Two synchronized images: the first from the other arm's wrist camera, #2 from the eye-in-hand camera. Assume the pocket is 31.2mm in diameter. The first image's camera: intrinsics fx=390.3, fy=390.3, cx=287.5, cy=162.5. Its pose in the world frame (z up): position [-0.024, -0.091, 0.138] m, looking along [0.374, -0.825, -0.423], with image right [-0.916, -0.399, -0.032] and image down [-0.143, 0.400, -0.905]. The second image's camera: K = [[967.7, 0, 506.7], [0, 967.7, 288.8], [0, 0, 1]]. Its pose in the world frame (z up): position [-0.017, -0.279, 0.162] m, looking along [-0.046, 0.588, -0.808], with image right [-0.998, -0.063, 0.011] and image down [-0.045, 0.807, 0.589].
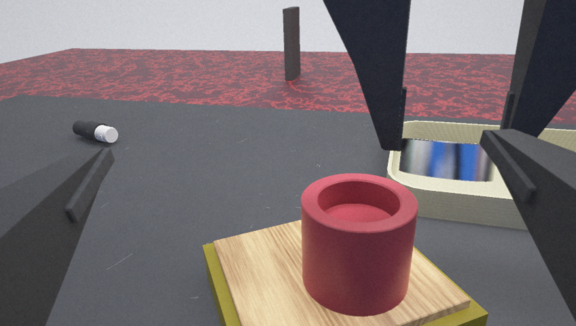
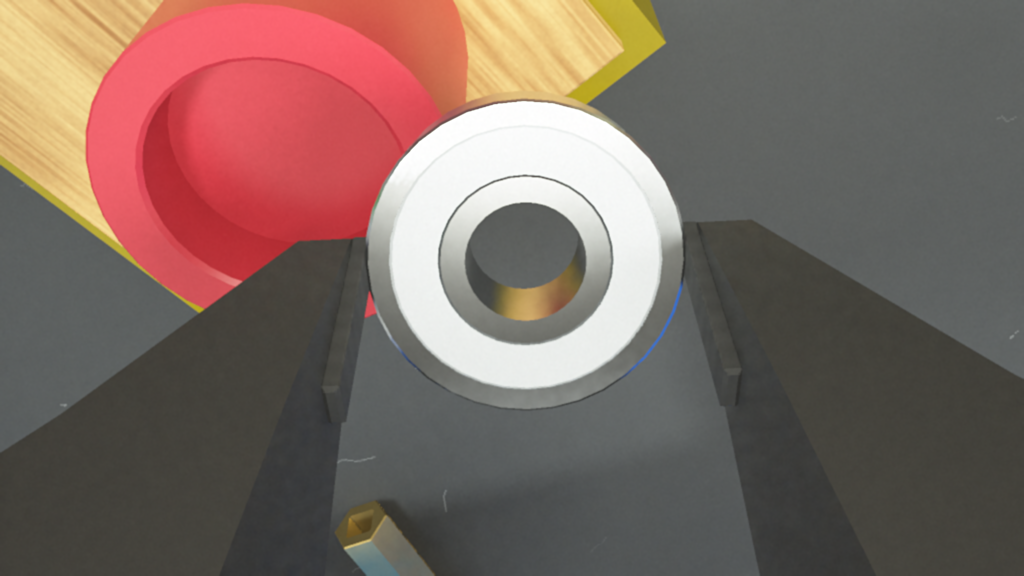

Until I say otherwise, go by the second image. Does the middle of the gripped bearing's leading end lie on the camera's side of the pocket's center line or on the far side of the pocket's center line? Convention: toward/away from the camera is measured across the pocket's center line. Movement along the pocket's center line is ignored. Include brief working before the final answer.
The second image: leading end at (523, 236), pocket at (275, 186)
The first image: leading end at (444, 174), pocket at (358, 198)
Let g be the gap along the axis, d the offset away from the second image's camera, and s the offset to the right in the second image
s ≈ 28.1 mm
In the second image it looks -4.1 mm out along the axis: 0.54 g + 0.82 d - 0.19 s = -4.1
In the first image it looks 10.2 mm out along the axis: 0.87 g - 0.47 d - 0.18 s = 10.2
Solving: g = 13.5 mm, d = -7.4 mm
=> camera's side
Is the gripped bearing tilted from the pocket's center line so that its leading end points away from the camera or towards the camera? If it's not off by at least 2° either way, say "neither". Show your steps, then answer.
Leading end at (523, 236)
10 mm back along its center line: (525, 258)
If it were straight, that would be at (526, 292)
The difference has a component of 29.5 px towards the camera
At about 8.52 px/mm, that's 29.5 / 8.52 = 3.5 mm
Its tail end leans asin(3.5 / 10) = 20° that way, so its leading end points away from the camera
=> away
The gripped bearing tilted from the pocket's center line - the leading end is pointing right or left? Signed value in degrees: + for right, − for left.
5
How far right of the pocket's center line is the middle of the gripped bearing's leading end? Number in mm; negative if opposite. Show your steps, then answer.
Leading end at (523, 236), pocket at (275, 186)
Gap along the axis ≈ 13.5 mm
Pushed straight in, it lands at (520, 173)
Its miss has a component of 239.9 px right
Scale that way ≈ 8.54 px/mm
Offset = 239.9 / 8.54 = 28.1 mm
=> 28.1
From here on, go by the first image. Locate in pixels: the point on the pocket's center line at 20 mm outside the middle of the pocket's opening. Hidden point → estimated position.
(360, 150)
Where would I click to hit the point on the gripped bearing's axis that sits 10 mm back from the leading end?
(447, 146)
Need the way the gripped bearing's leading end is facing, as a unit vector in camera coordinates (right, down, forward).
[-0.08, 0.99, 0.09]
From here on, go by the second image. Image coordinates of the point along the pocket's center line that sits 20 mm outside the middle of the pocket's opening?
(240, 285)
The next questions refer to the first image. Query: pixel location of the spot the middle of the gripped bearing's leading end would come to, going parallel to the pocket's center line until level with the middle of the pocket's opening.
(439, 208)
